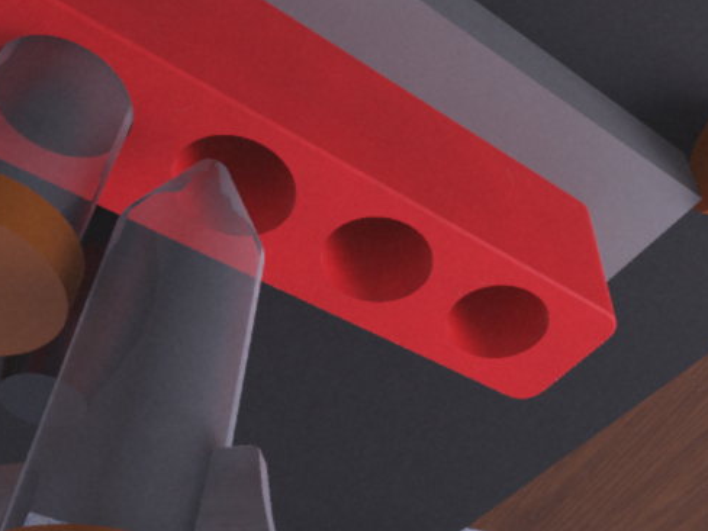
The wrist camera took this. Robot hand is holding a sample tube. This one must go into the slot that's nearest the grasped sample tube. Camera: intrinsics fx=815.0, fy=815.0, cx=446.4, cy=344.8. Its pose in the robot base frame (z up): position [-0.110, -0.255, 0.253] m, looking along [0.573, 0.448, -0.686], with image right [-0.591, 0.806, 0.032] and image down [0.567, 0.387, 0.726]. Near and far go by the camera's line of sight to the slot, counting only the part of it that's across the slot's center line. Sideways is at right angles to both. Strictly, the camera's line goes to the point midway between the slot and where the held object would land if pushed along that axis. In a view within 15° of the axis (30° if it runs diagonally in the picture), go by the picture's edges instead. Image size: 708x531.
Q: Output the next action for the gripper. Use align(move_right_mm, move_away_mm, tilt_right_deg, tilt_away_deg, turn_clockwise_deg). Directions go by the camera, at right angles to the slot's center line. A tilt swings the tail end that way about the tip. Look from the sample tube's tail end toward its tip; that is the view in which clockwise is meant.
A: align(5.5, 10.2, 0, -1, 0)
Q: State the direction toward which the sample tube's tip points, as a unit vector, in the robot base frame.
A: [-0.01, -0.01, -1.00]
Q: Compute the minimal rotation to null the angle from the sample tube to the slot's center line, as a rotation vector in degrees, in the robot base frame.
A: [1, -1, 0]
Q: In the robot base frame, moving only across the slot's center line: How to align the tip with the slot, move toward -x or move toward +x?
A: +x
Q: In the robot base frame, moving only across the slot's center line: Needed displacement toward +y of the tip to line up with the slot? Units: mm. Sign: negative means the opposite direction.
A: 7.7
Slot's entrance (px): [234, 188]
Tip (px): [211, 172]
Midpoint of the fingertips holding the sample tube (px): [125, 461]
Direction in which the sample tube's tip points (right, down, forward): [-0.03, -0.74, 0.67]
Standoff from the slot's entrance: 10.5 mm
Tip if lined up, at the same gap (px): [227, 216]
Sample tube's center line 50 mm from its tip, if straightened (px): [162, 344]
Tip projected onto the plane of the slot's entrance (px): [219, 144]
